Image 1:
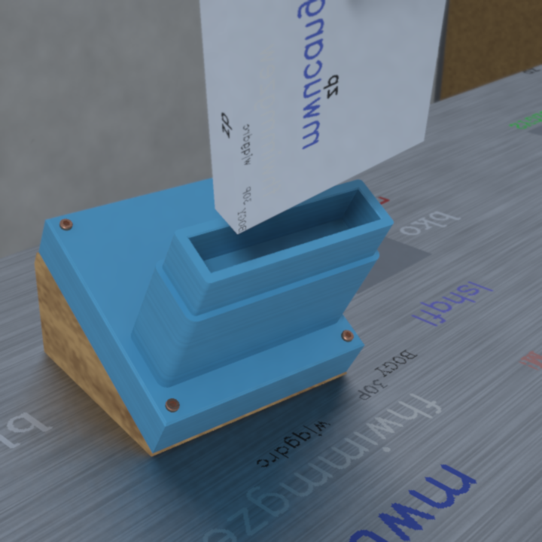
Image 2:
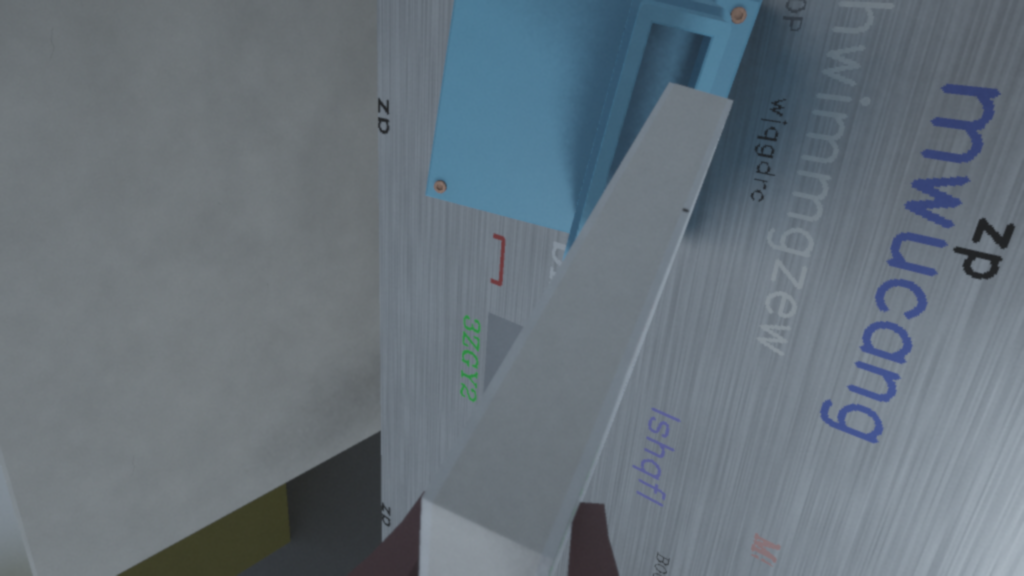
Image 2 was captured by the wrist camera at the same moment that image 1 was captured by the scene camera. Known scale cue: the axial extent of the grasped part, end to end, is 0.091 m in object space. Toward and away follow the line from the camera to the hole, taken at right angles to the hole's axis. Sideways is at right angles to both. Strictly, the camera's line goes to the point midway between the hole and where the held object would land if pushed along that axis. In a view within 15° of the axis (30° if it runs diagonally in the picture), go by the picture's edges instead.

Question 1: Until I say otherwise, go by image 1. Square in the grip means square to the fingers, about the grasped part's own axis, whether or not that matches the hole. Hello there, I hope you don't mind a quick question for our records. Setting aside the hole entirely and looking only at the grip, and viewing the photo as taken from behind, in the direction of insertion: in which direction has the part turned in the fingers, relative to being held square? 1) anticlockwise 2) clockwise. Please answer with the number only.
2

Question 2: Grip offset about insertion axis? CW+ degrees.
+10.3°

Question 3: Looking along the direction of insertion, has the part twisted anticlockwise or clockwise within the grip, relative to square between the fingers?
clockwise

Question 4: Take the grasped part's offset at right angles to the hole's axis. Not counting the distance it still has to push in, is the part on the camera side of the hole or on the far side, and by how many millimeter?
On the camera side, 5.8 mm.

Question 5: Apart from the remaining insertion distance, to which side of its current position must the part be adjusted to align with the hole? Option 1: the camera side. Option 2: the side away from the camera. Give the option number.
2

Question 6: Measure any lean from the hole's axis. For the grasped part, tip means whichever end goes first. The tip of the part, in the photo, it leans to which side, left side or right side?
right

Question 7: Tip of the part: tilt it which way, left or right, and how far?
17.3° to the left
